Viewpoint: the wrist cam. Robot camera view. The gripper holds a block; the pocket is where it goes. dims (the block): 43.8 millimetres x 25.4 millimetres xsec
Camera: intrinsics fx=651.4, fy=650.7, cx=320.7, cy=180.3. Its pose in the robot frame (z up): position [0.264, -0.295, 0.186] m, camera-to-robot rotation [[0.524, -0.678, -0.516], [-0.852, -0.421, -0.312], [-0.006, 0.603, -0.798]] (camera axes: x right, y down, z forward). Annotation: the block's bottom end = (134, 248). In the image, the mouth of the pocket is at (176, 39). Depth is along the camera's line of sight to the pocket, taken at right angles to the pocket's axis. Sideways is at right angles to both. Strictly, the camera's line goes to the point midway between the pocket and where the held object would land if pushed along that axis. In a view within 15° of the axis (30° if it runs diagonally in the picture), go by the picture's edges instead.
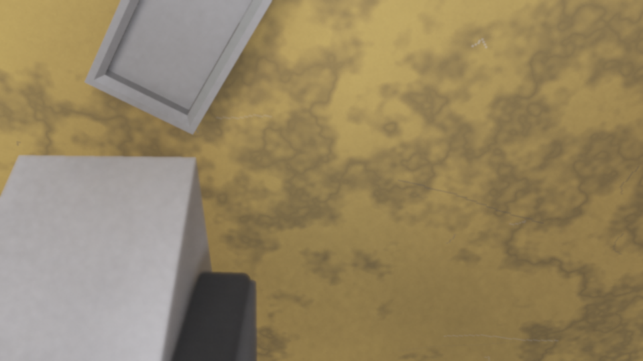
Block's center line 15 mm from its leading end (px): (116, 324)
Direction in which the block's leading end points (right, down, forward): [-0.02, -0.71, 0.70]
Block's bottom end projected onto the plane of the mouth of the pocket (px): (207, 34)
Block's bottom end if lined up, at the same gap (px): (84, 253)

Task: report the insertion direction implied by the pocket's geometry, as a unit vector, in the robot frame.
[0.00, 0.00, -1.00]

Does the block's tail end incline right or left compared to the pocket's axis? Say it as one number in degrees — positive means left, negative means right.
-4.8

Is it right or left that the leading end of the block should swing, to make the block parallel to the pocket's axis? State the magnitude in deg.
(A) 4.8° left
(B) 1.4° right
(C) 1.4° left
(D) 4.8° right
D

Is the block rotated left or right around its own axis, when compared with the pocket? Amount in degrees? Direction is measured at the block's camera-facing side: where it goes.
Left, 29.8°

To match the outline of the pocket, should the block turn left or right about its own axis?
Right

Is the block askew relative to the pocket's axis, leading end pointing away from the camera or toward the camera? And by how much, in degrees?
Toward, 6.9°

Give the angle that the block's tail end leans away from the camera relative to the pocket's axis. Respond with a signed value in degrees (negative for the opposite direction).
+6.9

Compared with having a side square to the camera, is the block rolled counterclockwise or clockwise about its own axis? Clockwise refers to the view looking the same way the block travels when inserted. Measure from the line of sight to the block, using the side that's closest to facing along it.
Counterclockwise

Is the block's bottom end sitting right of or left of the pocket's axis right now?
Right

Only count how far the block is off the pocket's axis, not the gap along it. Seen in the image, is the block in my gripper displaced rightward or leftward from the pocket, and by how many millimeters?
Rightward, 7.3 mm

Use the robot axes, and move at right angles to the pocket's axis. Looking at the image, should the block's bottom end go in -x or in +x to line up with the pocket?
-x

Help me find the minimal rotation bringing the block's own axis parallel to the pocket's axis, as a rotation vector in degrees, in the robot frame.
[-5, 6, 0]

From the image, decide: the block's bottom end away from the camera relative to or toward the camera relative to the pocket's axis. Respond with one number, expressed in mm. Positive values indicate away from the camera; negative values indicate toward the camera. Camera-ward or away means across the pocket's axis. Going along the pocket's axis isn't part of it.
-4.9

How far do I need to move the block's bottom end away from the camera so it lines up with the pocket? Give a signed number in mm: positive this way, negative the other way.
+4.9
